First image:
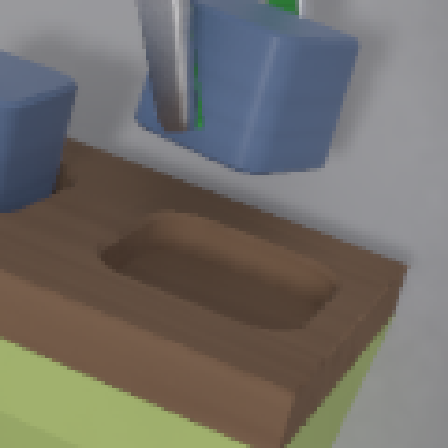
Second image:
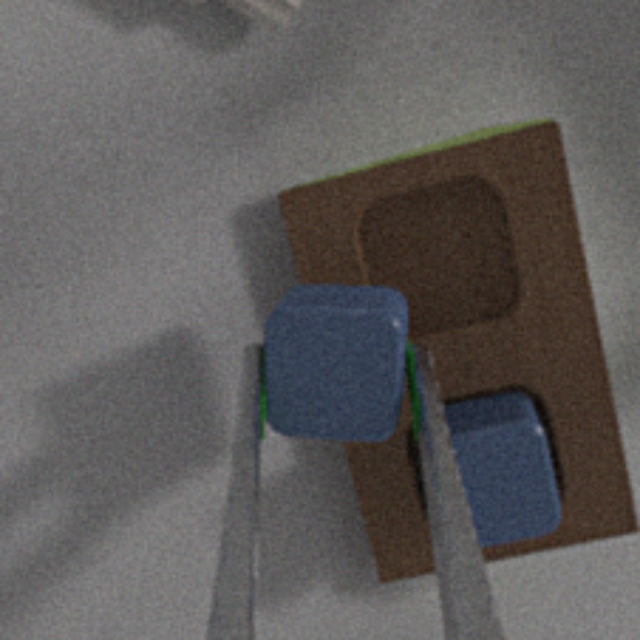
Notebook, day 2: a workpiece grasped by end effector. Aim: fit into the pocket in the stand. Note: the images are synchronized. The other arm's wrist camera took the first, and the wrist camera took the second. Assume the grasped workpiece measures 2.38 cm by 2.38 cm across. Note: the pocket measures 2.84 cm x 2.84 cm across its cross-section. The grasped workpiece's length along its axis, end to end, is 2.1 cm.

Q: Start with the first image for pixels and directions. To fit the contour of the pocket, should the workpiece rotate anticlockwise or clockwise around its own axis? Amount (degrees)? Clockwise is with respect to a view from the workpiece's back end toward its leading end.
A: 15° anticlockwise
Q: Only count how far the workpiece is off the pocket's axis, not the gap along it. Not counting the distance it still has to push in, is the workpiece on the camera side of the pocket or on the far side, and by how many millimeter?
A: On the far side, 23 mm.
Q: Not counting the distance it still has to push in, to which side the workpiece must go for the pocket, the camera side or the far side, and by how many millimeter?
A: To the camera side, 23 mm.
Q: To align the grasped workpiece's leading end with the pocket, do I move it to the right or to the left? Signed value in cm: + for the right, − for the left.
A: 0.3
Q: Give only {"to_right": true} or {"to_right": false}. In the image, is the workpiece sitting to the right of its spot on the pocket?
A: {"to_right": false}
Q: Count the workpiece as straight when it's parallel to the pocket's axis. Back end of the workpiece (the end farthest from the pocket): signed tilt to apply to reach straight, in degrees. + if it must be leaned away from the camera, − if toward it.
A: -4°
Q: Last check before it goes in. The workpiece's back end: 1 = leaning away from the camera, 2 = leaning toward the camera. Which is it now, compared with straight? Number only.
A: 1
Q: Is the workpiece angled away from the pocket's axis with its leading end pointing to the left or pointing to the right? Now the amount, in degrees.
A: 1° left
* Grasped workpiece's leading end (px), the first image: (229, 145)
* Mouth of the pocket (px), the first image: (222, 265)
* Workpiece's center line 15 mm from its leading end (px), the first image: (256, 50)
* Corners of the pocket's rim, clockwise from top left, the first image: (83, 256), (170, 206), (348, 274), (285, 338)
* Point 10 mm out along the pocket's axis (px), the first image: (240, 197)
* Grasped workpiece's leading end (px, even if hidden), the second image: (344, 345)
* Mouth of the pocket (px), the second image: (438, 261)
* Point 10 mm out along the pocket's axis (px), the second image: (440, 270)
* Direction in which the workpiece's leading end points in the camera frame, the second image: [0.16, -0.28, 0.95]
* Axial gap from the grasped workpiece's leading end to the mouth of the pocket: 1.0 cm
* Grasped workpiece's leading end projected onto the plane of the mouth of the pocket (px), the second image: (346, 333)
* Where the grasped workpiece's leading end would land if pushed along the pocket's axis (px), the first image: (213, 205)
